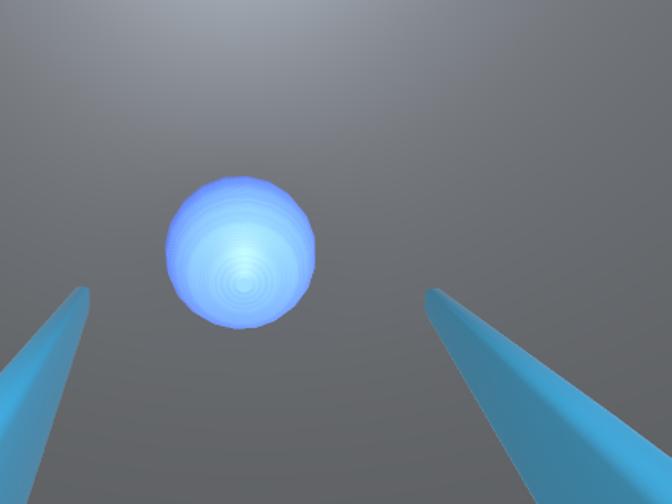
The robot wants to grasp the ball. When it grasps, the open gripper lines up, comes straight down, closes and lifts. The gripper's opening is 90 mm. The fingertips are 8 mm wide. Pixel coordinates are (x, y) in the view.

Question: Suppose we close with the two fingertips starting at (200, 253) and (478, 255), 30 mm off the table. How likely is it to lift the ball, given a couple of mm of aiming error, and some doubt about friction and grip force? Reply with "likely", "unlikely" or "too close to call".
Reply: unlikely
